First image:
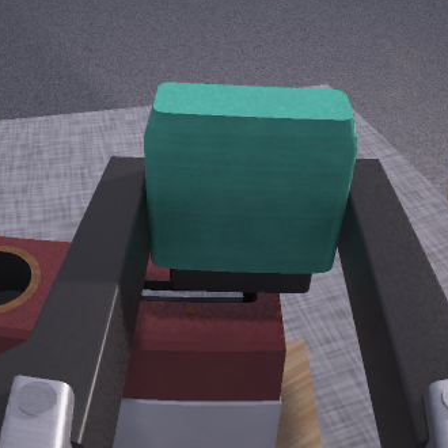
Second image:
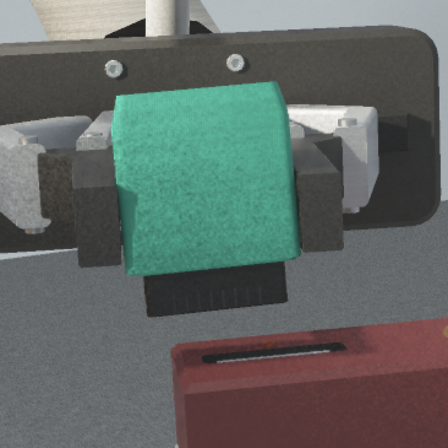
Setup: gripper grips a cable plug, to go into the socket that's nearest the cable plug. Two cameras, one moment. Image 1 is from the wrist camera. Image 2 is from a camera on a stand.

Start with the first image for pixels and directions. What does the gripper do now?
Tilt the cable plug's top 3.8 degrees farther from the camera, pivoting on its leading end. Move the cable plug 10.1 mm left and 5.4 mm farther from the camera. Then push it straight in.
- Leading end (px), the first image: [239, 281]
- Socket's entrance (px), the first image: [192, 291]
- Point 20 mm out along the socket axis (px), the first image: [189, 224]
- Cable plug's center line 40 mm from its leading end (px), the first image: [252, 120]
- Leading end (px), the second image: [217, 307]
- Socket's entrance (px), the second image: [274, 352]
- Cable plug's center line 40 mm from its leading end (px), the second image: [198, 107]
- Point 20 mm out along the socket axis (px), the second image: [268, 253]
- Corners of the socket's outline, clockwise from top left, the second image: [200, 355], [341, 341], [348, 350], [203, 364]
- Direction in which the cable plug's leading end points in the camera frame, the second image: [0.09, 0.99, 0.09]
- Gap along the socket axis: 8.8 mm
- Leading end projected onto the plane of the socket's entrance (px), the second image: [220, 350]
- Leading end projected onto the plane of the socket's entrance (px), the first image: [239, 309]
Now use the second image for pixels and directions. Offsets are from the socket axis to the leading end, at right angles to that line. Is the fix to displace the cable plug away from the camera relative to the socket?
No
